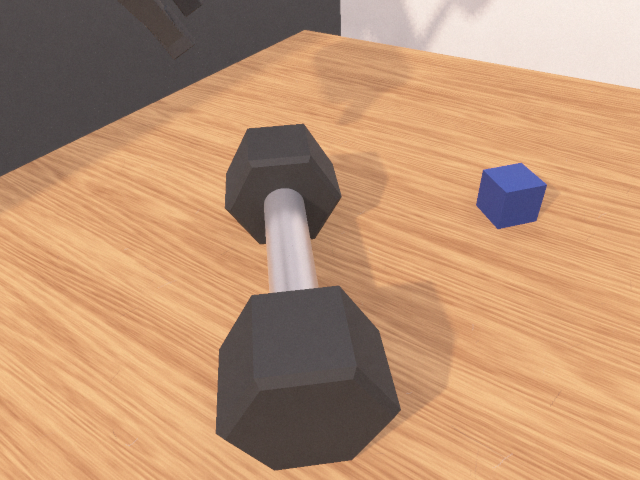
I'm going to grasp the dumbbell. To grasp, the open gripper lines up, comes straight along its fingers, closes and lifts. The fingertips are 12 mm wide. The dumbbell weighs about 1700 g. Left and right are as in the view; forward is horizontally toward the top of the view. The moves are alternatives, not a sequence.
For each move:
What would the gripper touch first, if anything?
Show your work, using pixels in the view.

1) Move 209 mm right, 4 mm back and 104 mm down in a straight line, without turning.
Path of the gripper's tip: (190, 27) to (502, 167)
Height above the table: 111 mm to 7 mm
After 193 mm, a finger hits the cube at (482, 169).
Answer: The cube

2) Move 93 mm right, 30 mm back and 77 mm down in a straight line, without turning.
Path of the gripper's tip: (190, 27) to (343, 158)
Height above the table: 111 mm to 34 mm
After 76 mm, a finger hits the dumbbell at (283, 148).
Answer: The dumbbell
